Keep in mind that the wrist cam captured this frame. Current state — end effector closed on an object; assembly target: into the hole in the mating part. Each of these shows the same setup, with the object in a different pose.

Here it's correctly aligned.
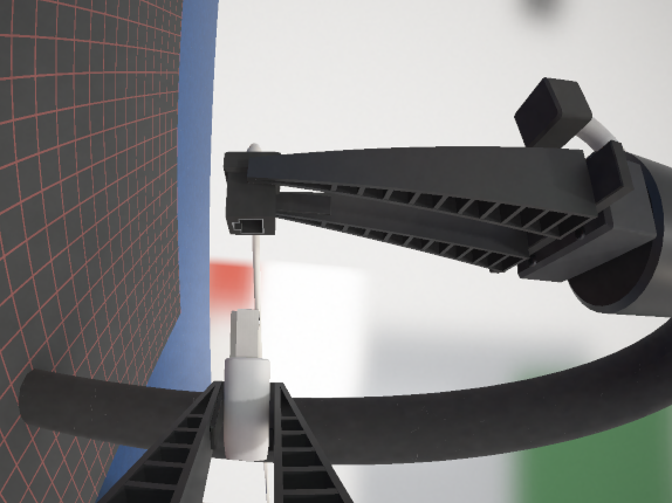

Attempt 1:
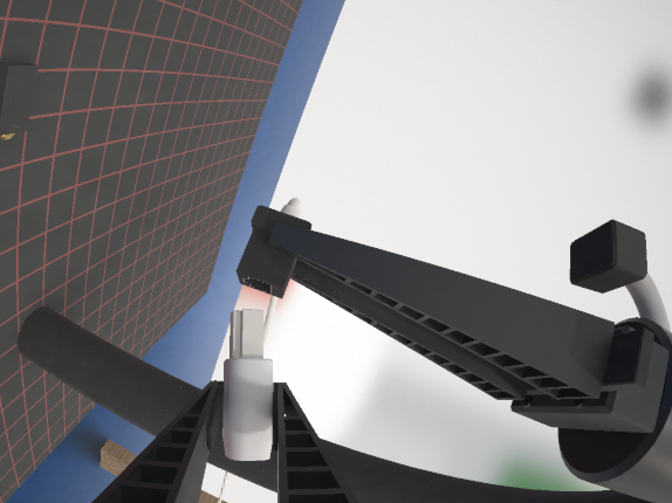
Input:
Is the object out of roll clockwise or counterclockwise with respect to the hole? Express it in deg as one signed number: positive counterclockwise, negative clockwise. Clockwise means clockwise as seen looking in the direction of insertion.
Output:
-18
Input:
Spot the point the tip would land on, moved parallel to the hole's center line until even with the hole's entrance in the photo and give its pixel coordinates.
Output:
(260, 282)

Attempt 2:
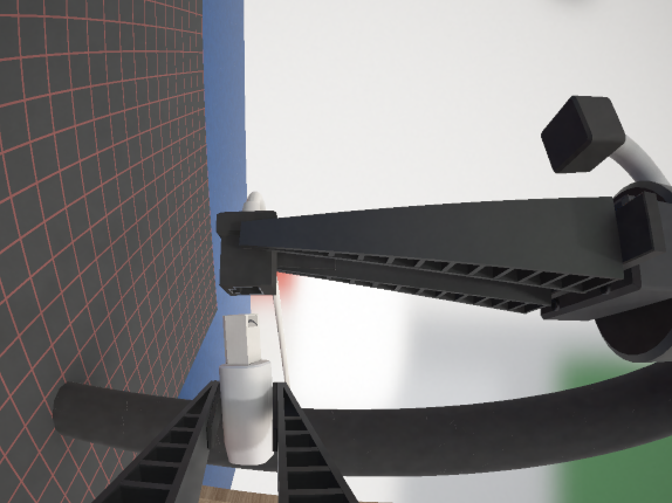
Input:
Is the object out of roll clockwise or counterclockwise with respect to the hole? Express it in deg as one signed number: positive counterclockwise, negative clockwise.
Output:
12
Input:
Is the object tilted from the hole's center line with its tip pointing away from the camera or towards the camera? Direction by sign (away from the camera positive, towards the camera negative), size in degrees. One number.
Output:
-8
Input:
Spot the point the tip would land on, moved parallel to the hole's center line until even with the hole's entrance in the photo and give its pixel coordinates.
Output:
(242, 287)

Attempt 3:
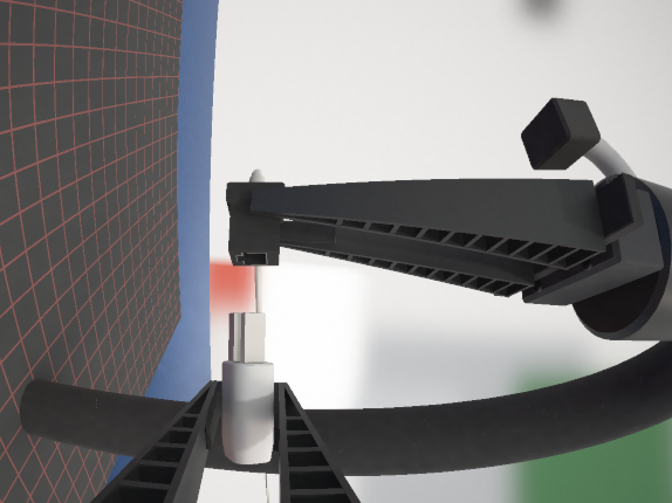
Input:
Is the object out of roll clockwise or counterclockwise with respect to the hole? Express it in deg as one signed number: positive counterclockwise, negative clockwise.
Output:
-25
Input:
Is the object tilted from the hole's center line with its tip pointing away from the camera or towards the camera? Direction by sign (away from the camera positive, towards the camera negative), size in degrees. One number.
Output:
-7
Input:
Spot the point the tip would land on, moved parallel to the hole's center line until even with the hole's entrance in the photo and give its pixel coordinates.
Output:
(250, 254)

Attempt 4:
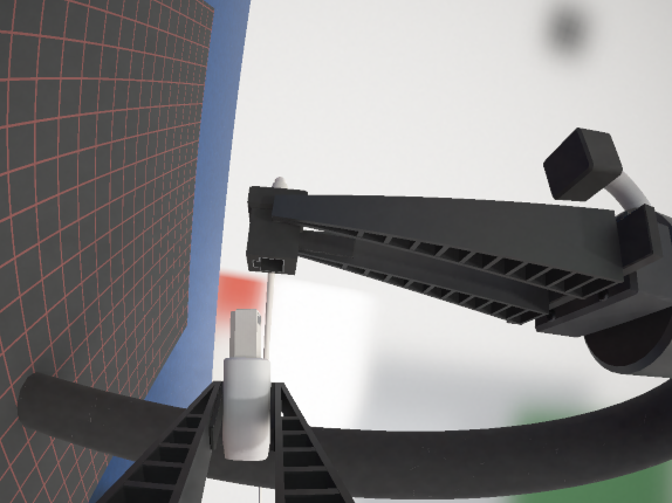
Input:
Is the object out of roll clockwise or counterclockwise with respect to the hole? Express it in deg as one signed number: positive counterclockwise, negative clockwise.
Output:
5
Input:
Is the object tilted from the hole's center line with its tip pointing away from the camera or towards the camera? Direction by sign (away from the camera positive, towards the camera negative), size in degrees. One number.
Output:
-2
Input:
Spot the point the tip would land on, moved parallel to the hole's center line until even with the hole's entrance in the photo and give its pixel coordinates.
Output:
(254, 264)
